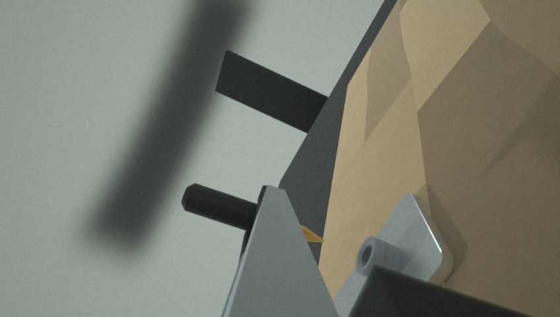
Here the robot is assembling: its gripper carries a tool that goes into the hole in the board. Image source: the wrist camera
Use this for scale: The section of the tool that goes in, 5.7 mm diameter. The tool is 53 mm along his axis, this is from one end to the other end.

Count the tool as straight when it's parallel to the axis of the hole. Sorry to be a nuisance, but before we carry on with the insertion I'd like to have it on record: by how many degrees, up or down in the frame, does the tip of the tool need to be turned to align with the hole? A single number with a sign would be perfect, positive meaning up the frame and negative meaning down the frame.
-5.2°

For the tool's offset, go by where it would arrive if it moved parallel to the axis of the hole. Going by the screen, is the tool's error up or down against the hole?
The error is down on the screen.

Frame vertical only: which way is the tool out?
Toward the bottom
